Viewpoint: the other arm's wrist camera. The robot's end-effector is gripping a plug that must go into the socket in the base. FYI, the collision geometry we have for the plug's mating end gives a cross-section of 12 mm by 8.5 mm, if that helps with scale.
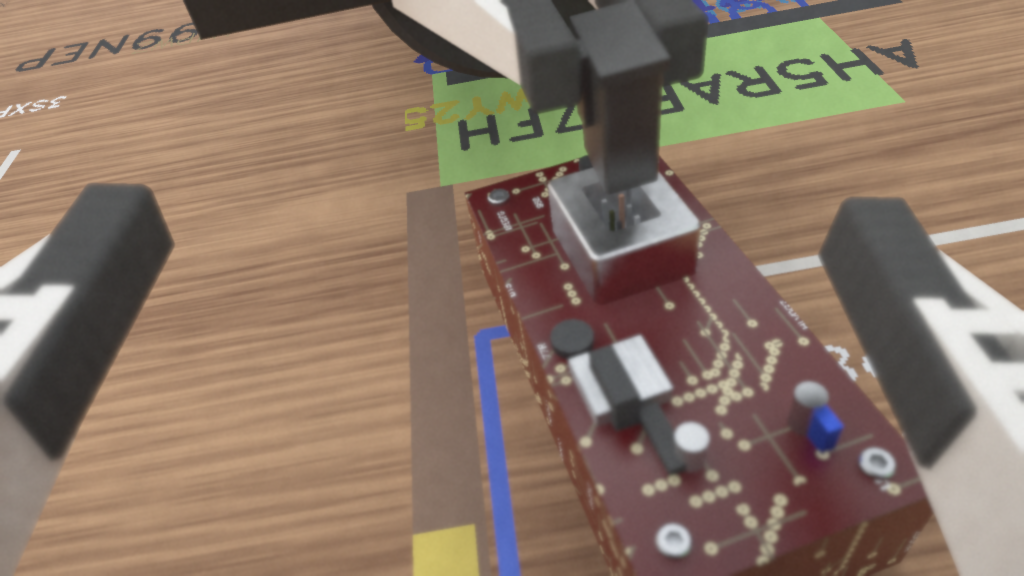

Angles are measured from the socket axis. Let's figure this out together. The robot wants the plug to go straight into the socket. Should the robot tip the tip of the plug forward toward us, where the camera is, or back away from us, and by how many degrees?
Forward toward us, 9.3 degrees.
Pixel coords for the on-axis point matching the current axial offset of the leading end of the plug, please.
[619, 178]
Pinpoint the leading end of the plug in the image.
[620, 163]
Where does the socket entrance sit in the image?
[620, 201]
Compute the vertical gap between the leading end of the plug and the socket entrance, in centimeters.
0.45
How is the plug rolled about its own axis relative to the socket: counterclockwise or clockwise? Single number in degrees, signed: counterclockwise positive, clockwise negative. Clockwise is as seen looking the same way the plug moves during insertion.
-5.4
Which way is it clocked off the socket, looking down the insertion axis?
Clockwise
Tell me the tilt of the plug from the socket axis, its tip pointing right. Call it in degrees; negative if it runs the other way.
-0.2
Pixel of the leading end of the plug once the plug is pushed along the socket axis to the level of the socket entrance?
[620, 185]
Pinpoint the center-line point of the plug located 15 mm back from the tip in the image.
[618, 86]
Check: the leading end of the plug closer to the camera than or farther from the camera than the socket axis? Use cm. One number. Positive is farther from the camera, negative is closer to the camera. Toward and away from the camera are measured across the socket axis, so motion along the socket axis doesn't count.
0.40
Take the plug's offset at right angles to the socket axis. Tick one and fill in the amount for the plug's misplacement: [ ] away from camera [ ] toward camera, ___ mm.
Away from camera, 4.0 mm
